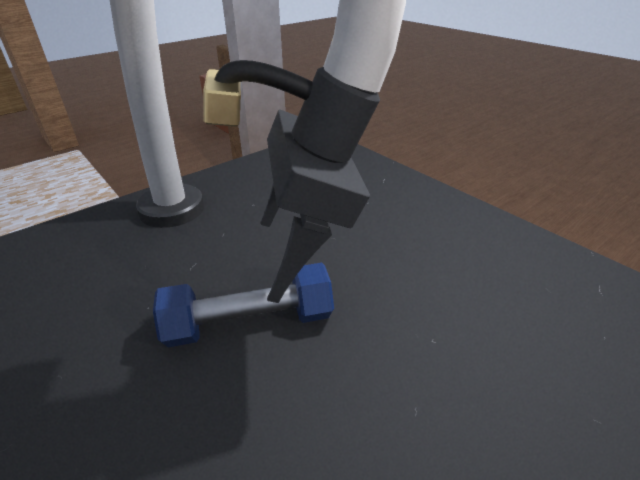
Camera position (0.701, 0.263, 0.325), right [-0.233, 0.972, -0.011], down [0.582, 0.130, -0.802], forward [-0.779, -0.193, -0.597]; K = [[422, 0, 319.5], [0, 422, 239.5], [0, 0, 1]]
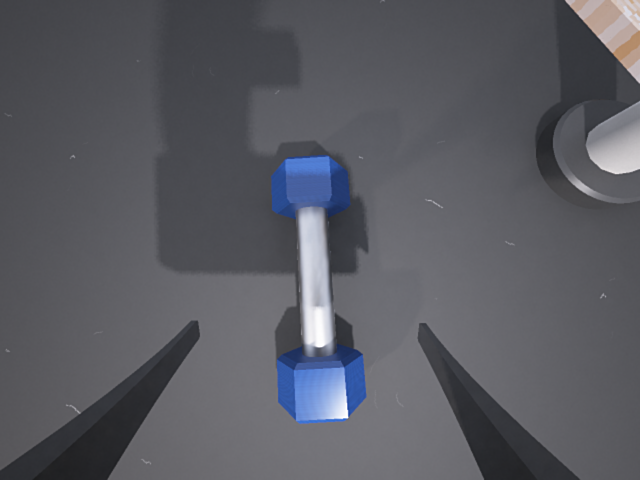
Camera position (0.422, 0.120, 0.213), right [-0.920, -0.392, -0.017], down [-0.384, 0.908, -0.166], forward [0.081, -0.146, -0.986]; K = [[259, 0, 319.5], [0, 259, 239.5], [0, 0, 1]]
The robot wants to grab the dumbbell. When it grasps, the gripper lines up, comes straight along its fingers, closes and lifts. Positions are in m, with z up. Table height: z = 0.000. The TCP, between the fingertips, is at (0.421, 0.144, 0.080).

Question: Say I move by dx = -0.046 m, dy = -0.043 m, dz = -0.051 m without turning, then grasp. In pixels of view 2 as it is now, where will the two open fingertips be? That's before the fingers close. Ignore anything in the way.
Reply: (320, 283) and (476, 284)

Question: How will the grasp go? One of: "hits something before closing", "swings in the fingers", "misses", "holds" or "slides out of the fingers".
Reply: hits something before closing

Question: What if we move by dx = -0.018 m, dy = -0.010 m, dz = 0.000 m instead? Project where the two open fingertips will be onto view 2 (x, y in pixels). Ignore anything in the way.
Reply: (241, 324) and (460, 326)

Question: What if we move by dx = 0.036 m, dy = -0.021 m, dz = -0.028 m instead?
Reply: (185, 264) and (358, 265)
